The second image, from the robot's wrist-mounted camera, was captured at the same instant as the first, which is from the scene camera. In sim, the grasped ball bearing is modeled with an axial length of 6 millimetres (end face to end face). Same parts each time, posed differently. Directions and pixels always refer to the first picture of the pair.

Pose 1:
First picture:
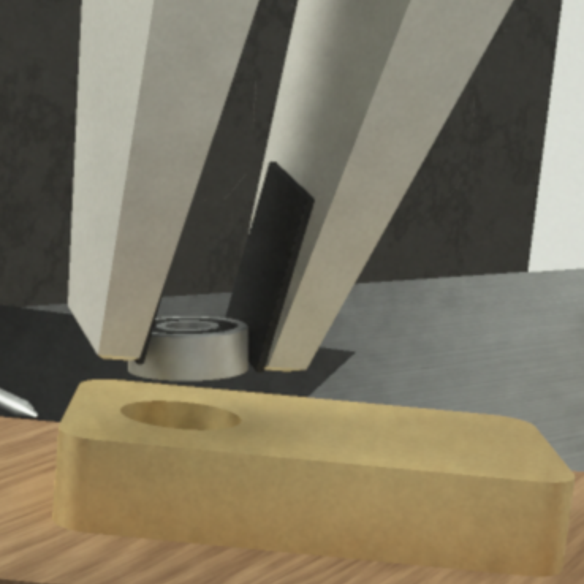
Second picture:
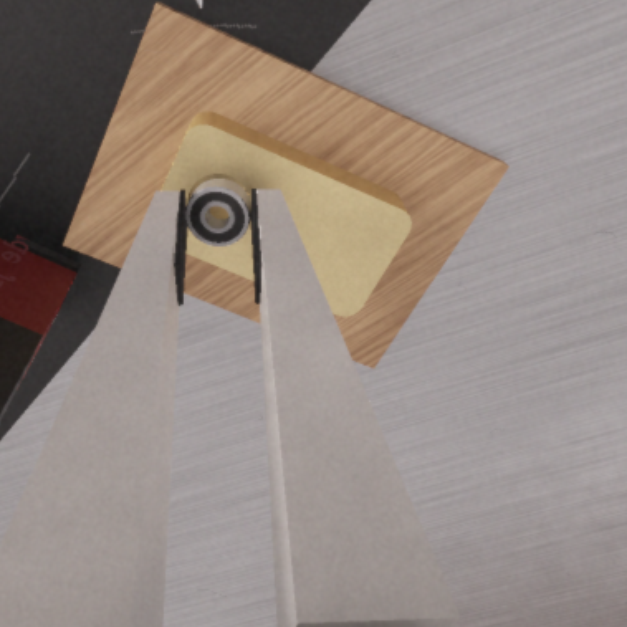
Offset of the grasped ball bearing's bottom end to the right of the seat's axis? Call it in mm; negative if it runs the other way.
0

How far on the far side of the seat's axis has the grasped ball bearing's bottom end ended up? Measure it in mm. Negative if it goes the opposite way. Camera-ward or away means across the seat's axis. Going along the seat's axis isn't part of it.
2

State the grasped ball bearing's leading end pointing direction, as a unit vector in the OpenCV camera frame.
[0.02, 0.99, 0.17]

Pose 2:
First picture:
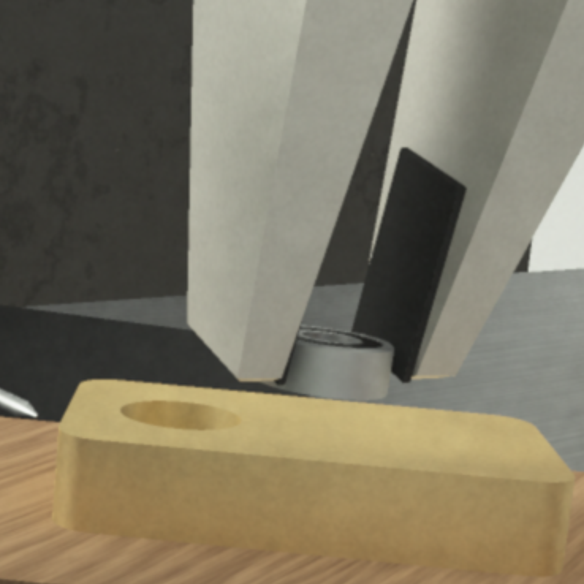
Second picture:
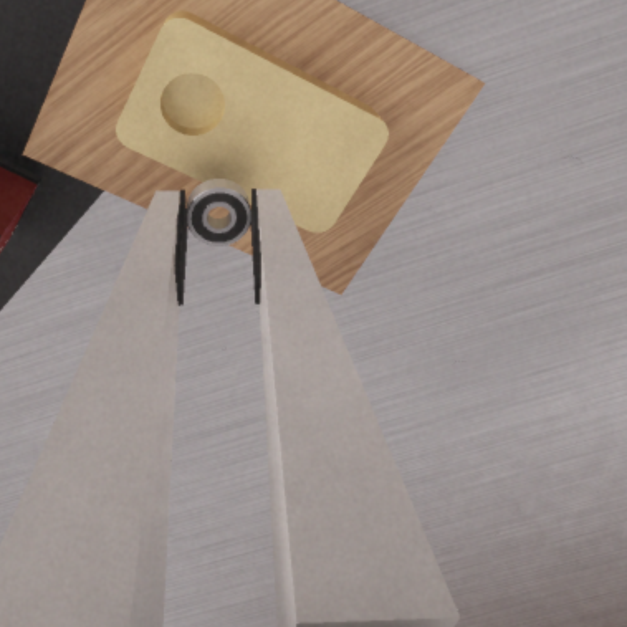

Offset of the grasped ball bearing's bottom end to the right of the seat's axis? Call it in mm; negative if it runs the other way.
19

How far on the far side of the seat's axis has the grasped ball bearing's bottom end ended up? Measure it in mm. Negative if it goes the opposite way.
-20

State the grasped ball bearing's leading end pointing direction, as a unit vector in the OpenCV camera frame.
[-0.12, 0.98, 0.16]

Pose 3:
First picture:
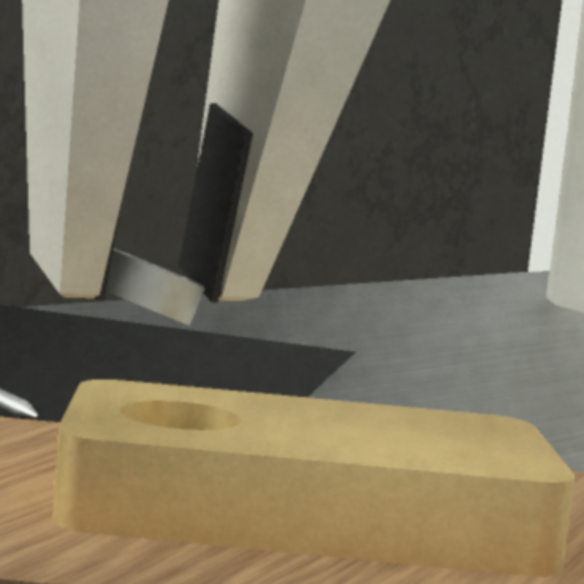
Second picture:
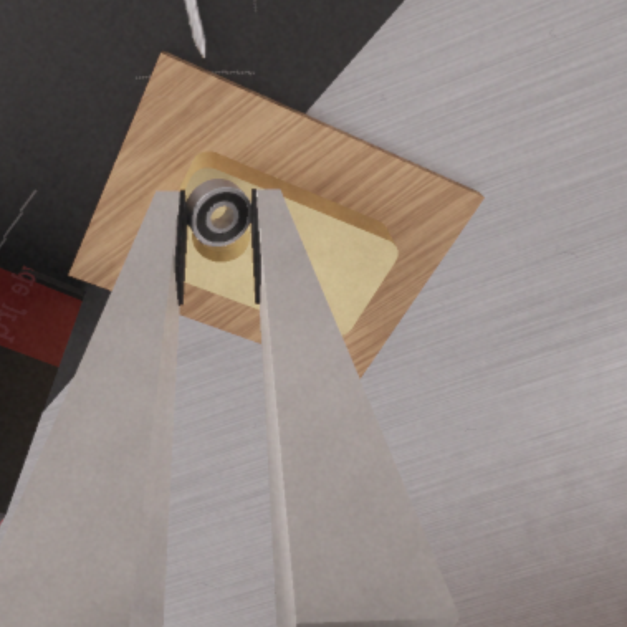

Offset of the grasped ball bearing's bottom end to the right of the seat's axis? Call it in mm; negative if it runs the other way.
-8

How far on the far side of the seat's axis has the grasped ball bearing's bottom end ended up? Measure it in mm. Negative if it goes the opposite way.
15

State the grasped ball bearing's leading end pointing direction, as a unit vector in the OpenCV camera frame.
[-0.38, 0.92, 0.03]
